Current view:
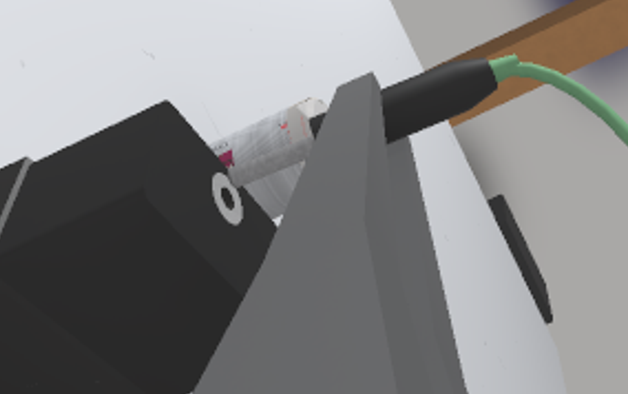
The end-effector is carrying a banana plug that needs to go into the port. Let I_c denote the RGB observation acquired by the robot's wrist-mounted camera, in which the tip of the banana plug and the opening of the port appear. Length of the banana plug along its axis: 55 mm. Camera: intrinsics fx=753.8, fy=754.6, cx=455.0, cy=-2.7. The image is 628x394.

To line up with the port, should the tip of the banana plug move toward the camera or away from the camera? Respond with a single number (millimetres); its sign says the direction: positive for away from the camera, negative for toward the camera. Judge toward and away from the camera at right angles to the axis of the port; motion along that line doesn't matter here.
-1
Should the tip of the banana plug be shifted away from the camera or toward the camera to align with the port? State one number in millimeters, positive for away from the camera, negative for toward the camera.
-1
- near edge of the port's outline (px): [222, 200]
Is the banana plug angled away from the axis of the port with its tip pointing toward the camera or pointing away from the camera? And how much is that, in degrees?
12° toward
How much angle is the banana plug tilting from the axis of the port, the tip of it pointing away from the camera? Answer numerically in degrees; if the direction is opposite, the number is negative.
-12
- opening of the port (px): [227, 198]
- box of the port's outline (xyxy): [220, 186, 234, 210]
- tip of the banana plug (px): [230, 179]
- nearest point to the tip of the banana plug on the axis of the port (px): [234, 195]
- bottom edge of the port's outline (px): [232, 209]
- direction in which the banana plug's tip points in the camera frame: [-0.92, 0.36, -0.15]
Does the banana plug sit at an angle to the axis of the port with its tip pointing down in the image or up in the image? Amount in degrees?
3° up
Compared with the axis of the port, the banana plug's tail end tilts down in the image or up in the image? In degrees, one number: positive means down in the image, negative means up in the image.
3
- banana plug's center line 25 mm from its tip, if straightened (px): [345, 125]
